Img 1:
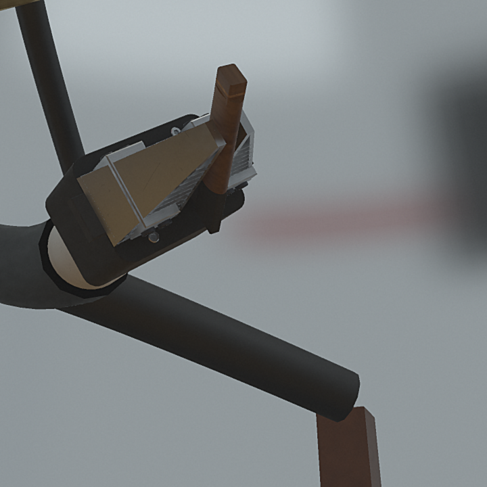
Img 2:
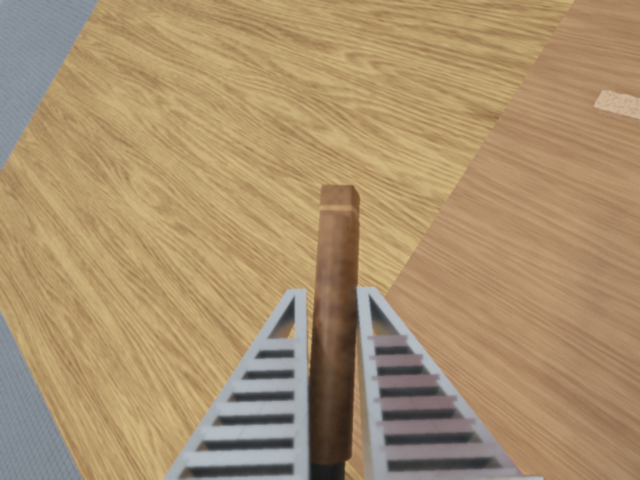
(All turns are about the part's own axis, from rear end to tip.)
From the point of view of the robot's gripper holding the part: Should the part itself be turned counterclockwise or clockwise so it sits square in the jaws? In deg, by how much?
12 degrees clockwise

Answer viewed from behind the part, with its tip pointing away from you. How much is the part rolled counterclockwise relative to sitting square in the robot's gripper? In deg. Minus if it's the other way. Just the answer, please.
12

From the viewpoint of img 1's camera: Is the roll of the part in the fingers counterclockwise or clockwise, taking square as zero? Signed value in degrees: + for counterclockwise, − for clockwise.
-12
